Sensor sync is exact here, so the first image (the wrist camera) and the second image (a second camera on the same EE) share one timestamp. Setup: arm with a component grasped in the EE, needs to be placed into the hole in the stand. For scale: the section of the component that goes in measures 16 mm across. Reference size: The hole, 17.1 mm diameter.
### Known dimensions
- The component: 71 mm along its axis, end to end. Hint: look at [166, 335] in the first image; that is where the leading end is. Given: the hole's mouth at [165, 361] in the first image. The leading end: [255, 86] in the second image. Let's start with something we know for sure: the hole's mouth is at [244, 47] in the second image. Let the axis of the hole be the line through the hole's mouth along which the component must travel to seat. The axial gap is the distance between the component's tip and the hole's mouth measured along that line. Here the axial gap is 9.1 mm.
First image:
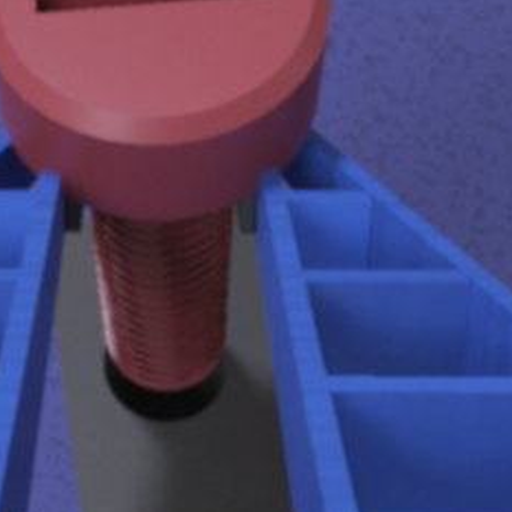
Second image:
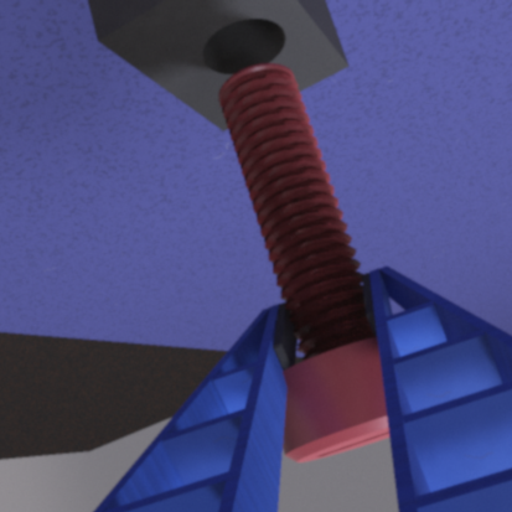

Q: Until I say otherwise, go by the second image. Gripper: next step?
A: It's lined up and straight, so push it straight in.
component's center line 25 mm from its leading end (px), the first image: [163, 243]
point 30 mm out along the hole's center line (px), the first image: [165, 262]
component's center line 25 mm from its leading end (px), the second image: [293, 199]
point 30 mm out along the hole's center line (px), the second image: [285, 180]
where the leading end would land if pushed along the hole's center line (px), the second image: [243, 47]
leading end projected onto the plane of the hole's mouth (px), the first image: [166, 362]
